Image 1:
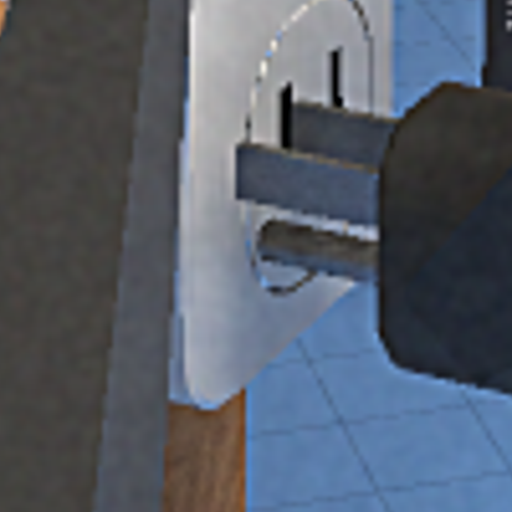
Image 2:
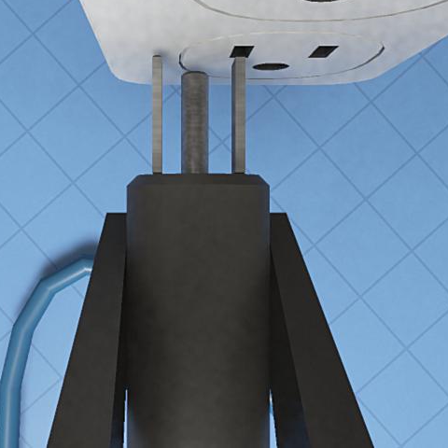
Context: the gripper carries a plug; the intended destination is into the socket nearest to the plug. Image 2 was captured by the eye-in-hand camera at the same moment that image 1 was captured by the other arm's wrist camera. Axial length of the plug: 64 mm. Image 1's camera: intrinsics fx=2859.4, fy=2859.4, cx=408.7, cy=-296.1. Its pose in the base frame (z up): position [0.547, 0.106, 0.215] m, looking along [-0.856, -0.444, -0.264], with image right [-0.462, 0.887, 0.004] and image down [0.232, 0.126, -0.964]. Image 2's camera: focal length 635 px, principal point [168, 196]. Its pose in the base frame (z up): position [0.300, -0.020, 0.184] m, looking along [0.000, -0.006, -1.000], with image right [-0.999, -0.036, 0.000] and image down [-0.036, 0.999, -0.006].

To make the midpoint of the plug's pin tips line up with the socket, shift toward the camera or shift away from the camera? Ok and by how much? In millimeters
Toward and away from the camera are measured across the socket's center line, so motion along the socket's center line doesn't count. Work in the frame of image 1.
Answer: away, 12 mm
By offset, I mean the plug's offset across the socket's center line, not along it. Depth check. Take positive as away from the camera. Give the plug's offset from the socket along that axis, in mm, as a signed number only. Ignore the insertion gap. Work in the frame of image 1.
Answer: -12
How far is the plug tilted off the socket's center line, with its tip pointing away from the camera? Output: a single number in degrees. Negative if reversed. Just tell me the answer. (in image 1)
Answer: 0.0
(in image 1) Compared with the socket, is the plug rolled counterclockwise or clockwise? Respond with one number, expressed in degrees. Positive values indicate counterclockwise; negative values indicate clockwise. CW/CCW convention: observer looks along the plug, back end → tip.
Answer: 0.0
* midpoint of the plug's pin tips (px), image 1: [264, 190]
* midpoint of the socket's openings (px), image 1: [310, 141]
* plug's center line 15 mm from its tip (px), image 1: [386, 216]
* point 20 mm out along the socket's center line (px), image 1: [469, 173]
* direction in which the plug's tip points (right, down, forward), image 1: [-0.90, -0.12, 0.41]
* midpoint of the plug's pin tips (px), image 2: [196, 66]
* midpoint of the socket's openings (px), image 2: [276, 59]
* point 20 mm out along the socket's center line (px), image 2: [276, 180]
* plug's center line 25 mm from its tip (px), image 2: [196, 217]
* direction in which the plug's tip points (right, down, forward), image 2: [0.00, -1.00, 0.01]
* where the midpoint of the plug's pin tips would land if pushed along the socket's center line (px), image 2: [196, 59]
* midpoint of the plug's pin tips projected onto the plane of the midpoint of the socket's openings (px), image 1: [256, 188]
